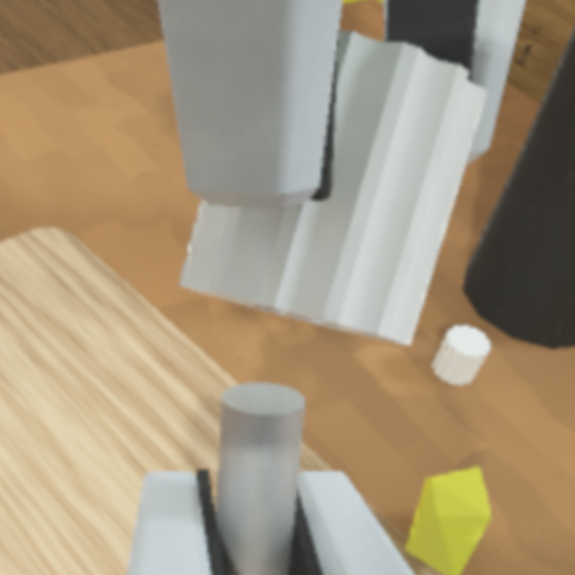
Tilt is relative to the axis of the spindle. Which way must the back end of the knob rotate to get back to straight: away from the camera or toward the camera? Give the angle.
Toward the camera, 18°

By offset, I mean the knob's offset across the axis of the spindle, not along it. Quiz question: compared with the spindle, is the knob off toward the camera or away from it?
Toward it

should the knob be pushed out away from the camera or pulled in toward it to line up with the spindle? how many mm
pushed out away from the camera, 4.4 mm

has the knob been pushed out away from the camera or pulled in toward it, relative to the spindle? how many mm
pulled in toward the camera, 4.4 mm

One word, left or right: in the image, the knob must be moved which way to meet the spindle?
left

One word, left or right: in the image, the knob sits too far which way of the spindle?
right

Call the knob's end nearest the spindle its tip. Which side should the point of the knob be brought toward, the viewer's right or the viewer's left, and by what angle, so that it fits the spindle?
The viewer's right, 11°
